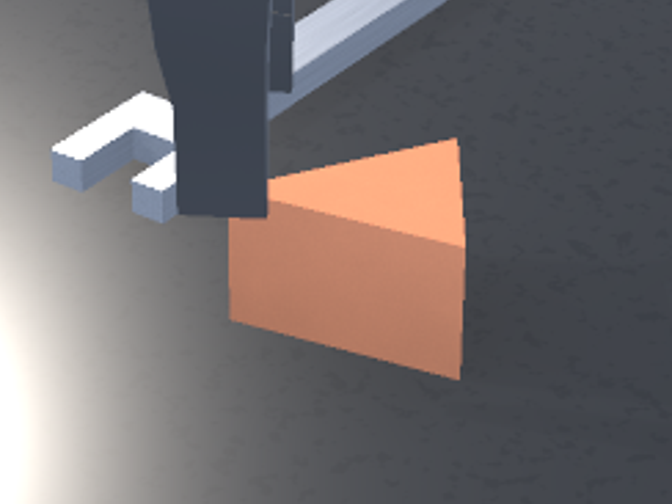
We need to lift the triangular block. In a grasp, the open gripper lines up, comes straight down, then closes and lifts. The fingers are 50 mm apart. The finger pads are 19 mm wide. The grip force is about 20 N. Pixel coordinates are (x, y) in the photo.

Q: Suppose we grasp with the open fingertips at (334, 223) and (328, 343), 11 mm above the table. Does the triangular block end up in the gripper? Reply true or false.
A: true
